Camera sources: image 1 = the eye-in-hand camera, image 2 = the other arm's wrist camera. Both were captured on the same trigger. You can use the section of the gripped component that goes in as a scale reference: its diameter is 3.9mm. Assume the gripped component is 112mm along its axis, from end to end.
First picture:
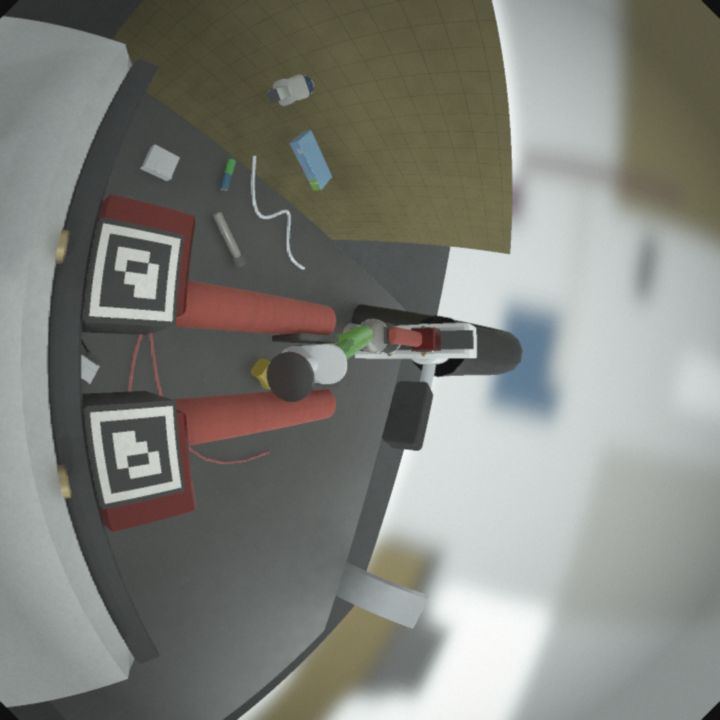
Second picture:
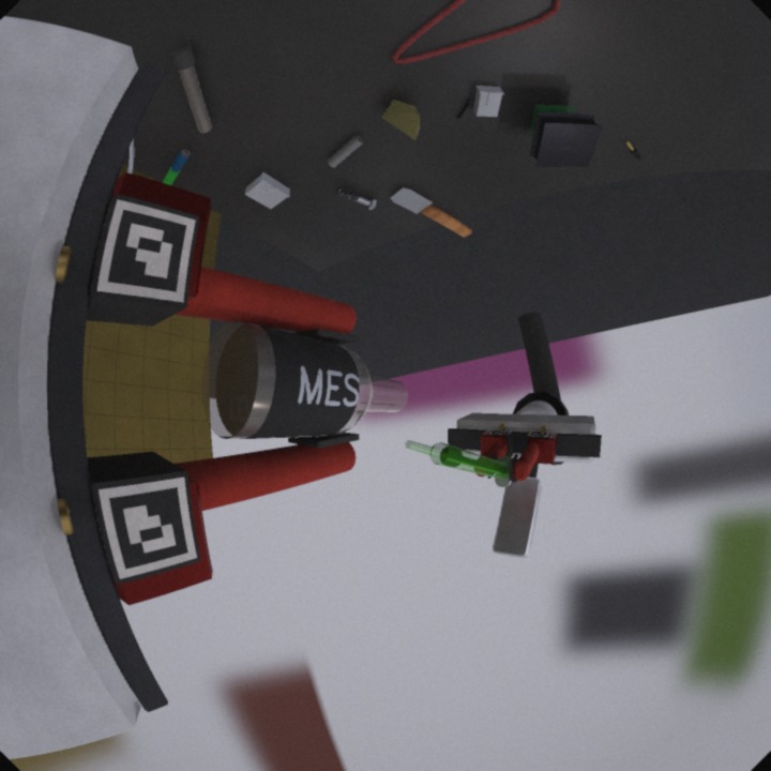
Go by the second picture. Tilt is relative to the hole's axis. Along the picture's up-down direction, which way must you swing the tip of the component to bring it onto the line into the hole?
Downward
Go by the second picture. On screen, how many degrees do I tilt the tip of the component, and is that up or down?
15°, down
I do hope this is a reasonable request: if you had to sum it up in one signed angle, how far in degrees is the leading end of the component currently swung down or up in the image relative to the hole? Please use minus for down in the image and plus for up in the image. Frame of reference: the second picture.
+15°
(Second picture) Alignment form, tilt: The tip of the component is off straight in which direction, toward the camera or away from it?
The tip is off straight by 10° away from the camera.
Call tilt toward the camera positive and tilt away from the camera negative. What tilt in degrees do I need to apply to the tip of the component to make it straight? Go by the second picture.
+10°
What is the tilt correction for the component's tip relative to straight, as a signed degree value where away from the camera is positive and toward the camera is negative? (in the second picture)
-10°
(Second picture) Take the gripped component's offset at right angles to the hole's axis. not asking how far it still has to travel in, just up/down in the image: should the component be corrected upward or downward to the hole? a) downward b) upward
b
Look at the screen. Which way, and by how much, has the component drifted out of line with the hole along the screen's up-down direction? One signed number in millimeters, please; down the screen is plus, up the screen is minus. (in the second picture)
+18 mm
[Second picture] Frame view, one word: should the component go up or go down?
up
